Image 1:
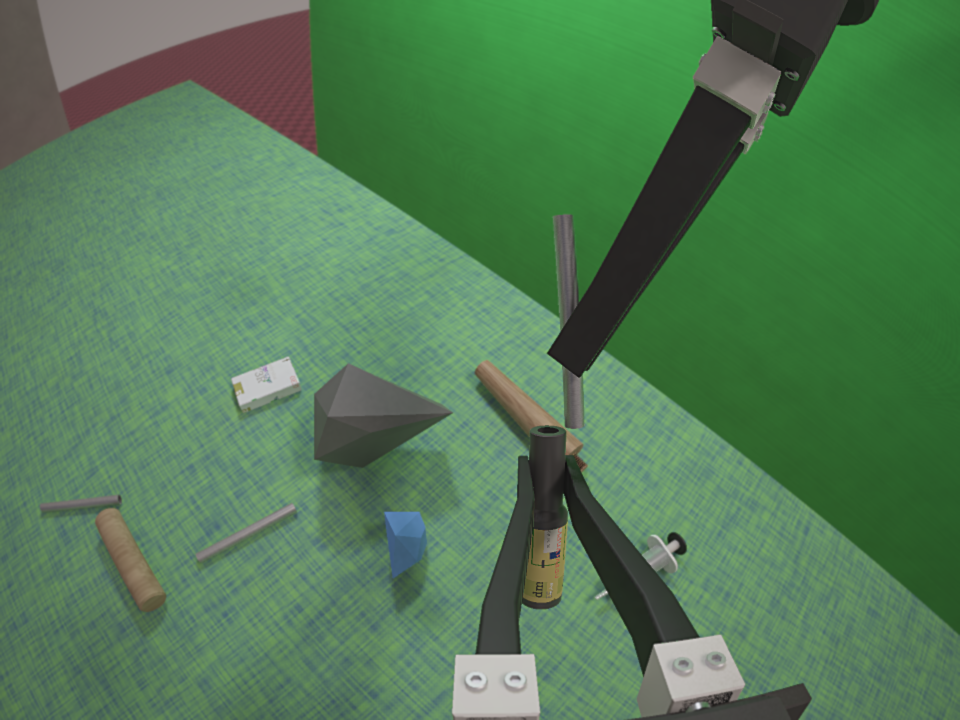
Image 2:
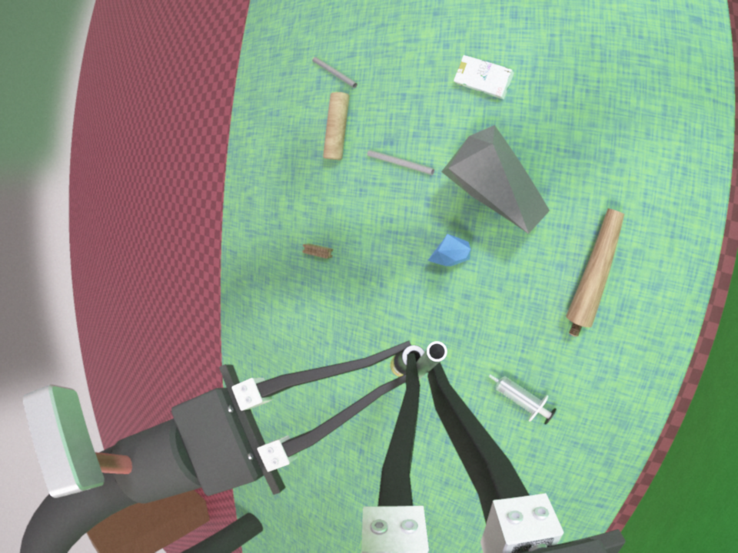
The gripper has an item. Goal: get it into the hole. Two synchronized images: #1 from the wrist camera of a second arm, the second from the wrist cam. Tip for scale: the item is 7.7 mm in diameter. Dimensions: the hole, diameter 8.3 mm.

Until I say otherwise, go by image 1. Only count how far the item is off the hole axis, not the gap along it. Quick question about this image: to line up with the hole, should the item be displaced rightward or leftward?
It should be displaced leftward.
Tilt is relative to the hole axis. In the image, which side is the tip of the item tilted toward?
Right
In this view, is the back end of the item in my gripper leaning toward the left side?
Yes
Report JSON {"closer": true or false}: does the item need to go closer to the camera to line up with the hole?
{"closer": false}
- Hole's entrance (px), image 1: (548, 430)
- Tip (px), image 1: (574, 425)
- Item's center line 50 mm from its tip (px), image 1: (568, 292)
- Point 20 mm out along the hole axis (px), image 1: (549, 379)
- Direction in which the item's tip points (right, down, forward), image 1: [0.07, 0.99, 0.15]
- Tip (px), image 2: (416, 373)
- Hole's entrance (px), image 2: (414, 356)
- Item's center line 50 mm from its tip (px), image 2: (427, 361)
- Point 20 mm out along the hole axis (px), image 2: (418, 353)
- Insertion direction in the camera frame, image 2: [-0.02, 0.30, 0.96]
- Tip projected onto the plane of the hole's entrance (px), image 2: (415, 373)
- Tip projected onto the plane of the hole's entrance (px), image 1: (574, 432)
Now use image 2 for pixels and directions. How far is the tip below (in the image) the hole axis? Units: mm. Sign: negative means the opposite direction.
10.3
